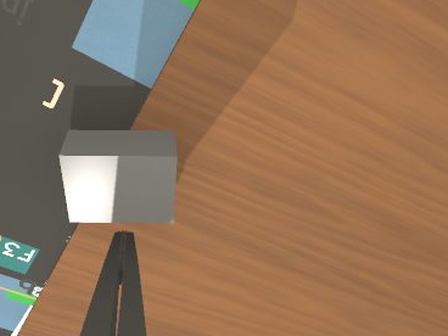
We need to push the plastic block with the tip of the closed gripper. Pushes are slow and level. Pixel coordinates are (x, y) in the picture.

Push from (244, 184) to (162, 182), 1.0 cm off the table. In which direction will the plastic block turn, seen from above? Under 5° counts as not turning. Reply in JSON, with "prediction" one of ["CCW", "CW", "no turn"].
{"prediction": "no turn"}
